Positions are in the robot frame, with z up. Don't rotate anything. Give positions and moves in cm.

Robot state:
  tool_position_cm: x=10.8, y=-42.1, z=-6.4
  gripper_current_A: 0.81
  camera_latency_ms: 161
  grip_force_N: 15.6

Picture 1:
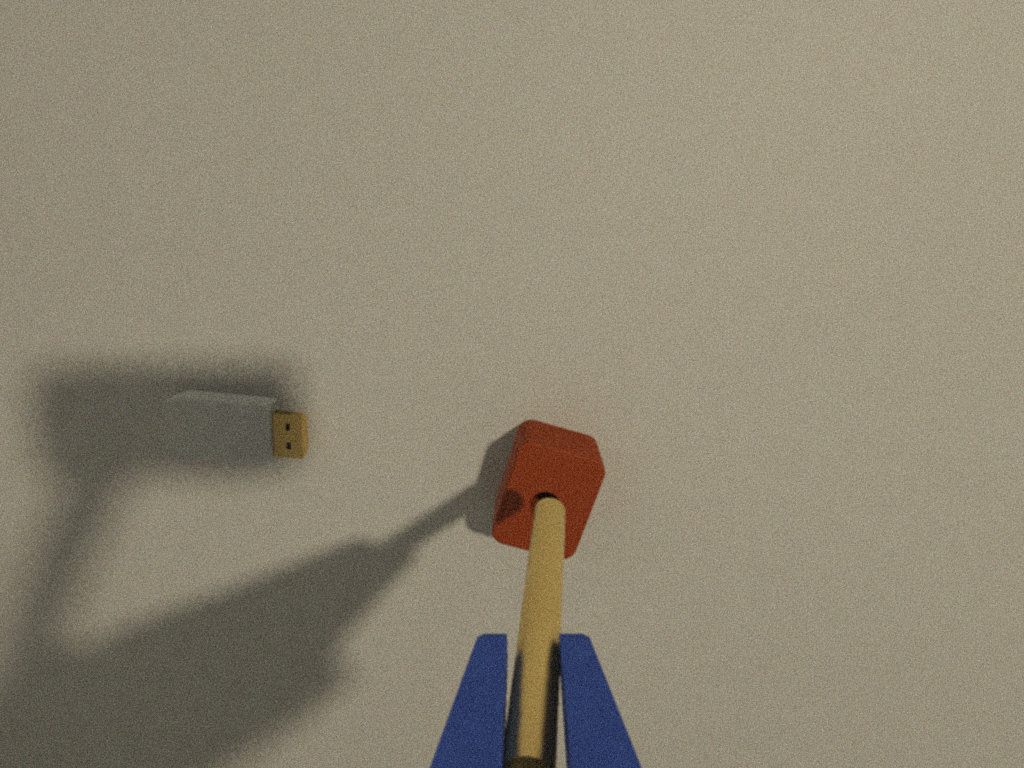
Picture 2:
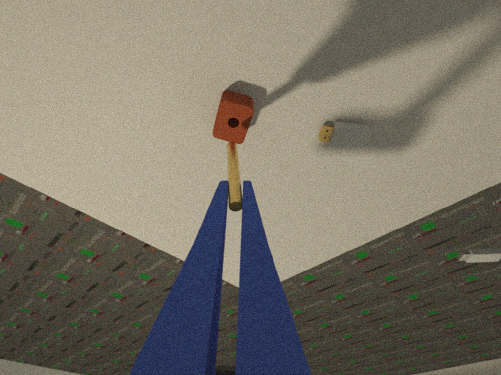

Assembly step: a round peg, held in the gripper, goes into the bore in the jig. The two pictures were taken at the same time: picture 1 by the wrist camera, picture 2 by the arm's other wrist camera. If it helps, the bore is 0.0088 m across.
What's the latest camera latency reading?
161 ms
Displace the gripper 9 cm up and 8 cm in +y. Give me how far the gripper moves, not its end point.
x=0.0, y=8.0, z=9.0
